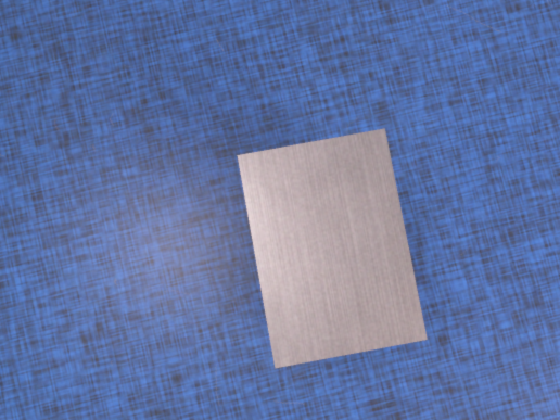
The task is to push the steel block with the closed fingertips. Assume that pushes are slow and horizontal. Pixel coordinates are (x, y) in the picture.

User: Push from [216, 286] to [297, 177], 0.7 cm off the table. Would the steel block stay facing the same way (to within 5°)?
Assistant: No.
